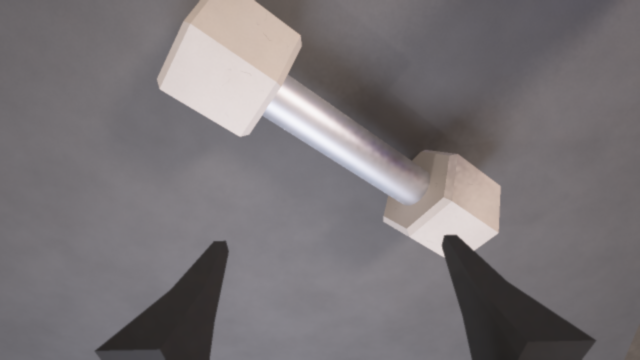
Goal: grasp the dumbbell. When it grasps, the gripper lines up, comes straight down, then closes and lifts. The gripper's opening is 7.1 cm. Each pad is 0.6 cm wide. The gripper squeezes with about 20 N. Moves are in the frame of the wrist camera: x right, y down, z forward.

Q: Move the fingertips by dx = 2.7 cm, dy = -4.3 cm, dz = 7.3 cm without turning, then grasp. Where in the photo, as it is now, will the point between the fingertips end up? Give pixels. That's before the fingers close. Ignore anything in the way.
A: (377, 138)

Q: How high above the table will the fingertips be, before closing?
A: 2.6 cm

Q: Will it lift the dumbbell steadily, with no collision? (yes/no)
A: no
